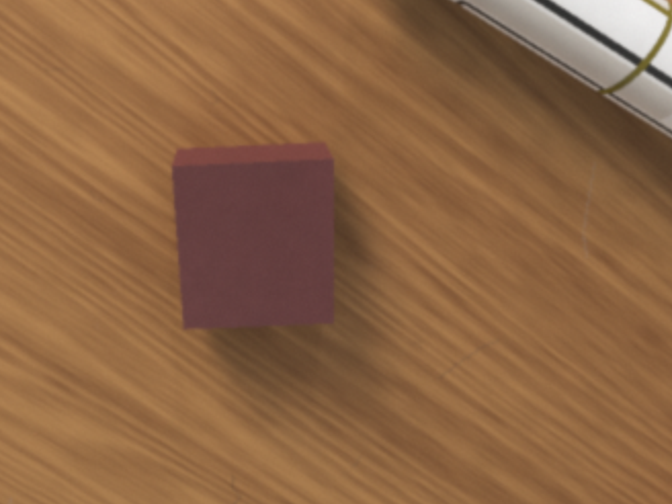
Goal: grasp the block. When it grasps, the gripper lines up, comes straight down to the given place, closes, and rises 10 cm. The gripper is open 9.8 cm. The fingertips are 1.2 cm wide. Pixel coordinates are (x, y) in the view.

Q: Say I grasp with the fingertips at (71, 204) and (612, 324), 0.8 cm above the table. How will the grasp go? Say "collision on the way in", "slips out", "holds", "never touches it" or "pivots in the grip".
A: holds
